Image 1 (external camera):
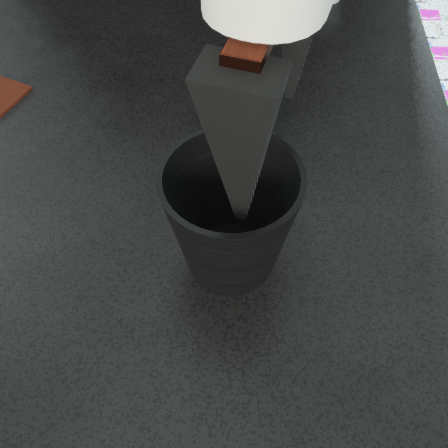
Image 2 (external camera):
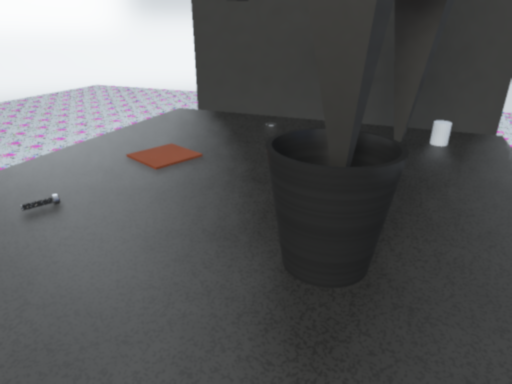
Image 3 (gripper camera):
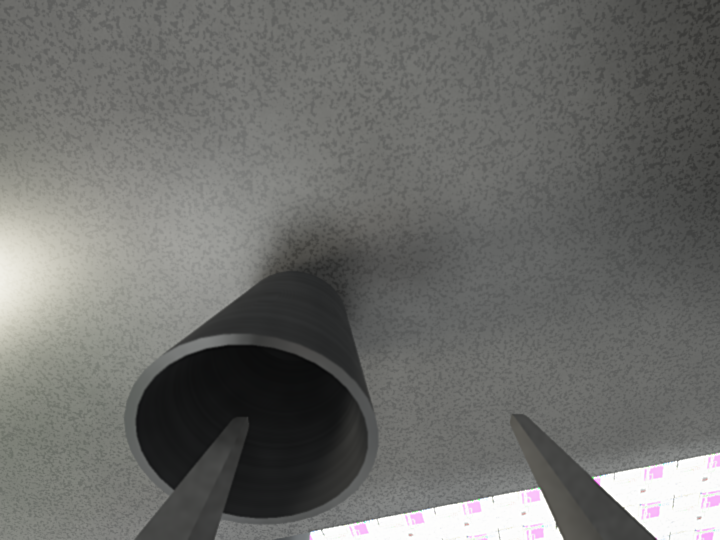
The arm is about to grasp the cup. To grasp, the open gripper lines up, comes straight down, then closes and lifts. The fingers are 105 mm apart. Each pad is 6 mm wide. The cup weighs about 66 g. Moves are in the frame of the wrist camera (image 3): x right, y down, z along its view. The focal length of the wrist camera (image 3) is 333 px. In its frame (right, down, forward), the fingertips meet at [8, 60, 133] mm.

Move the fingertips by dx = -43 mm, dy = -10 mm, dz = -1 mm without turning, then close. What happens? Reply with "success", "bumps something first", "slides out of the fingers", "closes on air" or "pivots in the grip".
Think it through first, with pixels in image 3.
Open fingertips: [137, 396] and [404, 393]
Their height above the table: 61 mm
Way in: clear.
The fingers overlap it by 22 mm from their tips.
Width at the pads: 82 mm
Once gripped, the pads press on it head-on.
Weight: about 66 g
Center of mass: [281, 360], 4 mm horizontally from the middle of where it's gripped
The pads can hold that.
Answer: success

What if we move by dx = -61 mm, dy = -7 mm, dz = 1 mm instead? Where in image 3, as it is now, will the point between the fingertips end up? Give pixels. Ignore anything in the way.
[230, 401]

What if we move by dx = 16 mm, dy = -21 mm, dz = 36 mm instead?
[408, 346]

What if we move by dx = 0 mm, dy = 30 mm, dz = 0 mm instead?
[380, 495]
